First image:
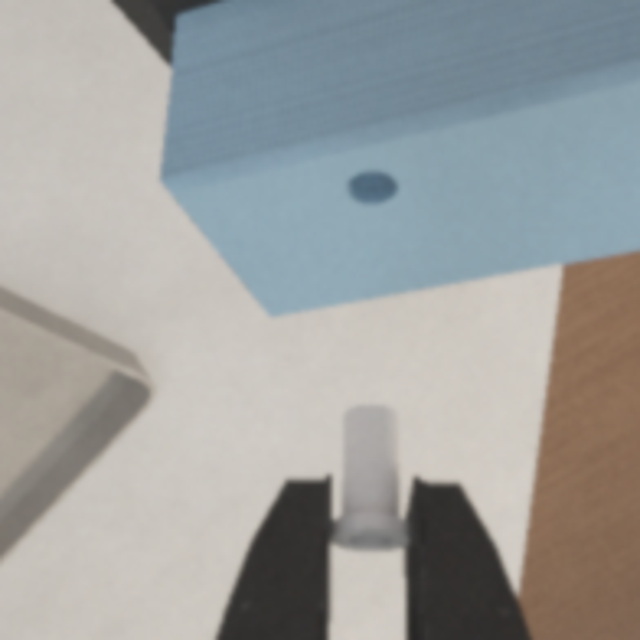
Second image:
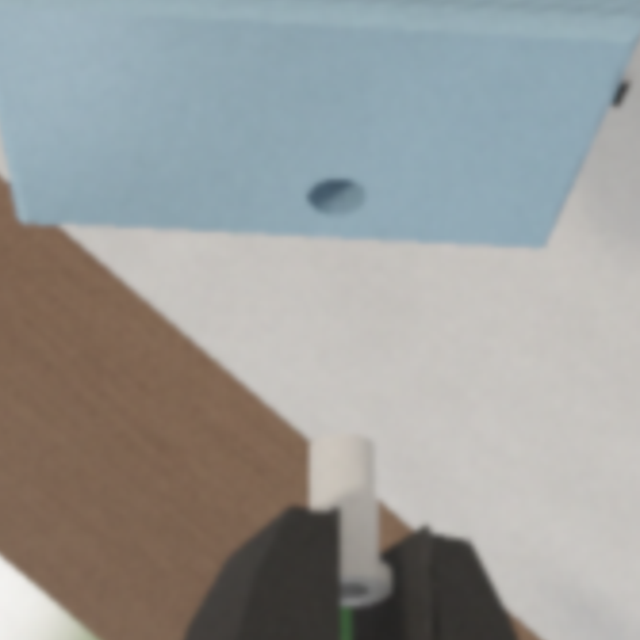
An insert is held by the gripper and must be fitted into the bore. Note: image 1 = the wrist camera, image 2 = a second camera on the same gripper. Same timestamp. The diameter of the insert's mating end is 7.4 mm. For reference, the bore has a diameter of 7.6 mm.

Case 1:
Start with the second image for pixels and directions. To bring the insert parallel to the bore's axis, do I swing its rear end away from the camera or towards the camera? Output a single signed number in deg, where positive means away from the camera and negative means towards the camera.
+0.5
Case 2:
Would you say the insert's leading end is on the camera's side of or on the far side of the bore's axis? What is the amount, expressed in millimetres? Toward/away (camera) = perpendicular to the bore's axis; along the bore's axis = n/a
Camera's side, 1 mm
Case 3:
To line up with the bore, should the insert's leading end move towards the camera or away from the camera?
Away
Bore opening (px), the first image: [372, 188]
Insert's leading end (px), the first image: [371, 416]
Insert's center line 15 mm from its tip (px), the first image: [370, 523]
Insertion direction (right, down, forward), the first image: [0.03, -0.91, 0.42]
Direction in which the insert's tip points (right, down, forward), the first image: [0.04, -0.91, 0.41]
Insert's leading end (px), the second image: [342, 447]
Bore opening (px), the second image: [336, 197]
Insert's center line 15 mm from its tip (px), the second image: [344, 571]
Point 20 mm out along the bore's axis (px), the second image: [337, 330]
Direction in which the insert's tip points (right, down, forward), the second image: [0.02, -0.90, 0.44]
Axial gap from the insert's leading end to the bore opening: 36 mm
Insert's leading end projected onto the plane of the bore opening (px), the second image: [341, 191]
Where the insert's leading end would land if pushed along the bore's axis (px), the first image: [371, 193]
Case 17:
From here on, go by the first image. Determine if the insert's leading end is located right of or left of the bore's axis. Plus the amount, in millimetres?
0 mm
